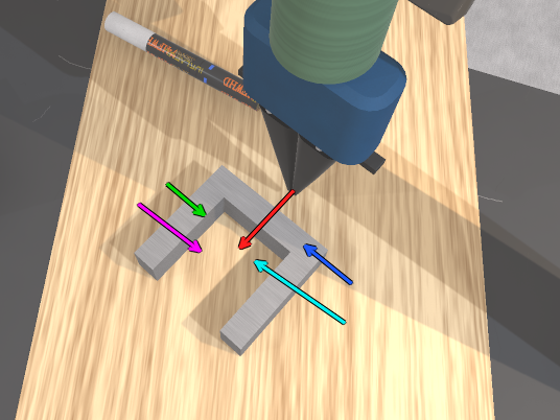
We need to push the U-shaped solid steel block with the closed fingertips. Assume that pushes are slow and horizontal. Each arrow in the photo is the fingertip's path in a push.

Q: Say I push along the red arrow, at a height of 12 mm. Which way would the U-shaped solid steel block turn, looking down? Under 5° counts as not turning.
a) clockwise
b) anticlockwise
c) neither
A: c
